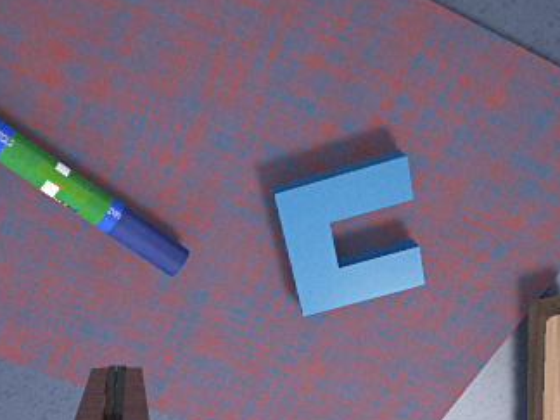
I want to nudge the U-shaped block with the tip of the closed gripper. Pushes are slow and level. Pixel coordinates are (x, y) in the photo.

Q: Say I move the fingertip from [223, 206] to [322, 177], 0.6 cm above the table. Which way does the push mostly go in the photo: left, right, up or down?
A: right

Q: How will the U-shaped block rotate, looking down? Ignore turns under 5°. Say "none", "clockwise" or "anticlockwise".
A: clockwise
